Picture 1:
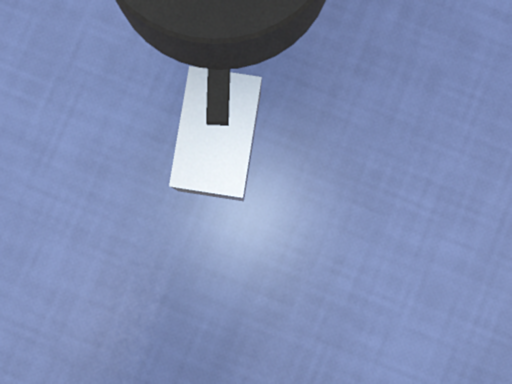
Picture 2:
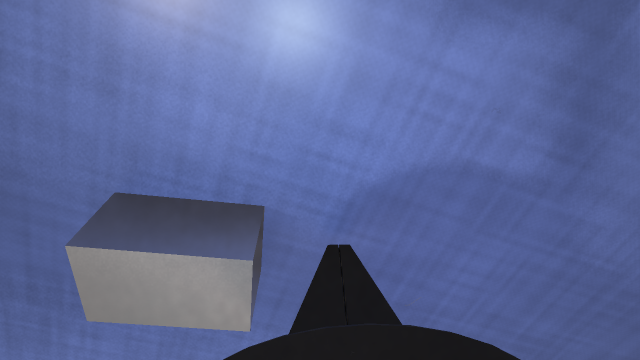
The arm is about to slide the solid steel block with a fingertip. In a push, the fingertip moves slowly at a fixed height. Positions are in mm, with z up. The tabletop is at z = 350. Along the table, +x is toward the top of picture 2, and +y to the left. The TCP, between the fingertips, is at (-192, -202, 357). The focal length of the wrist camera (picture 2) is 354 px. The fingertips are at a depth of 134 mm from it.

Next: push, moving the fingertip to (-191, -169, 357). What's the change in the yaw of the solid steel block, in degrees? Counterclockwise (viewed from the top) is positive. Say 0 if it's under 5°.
0

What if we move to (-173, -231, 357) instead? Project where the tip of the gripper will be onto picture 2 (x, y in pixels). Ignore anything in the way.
(421, 206)
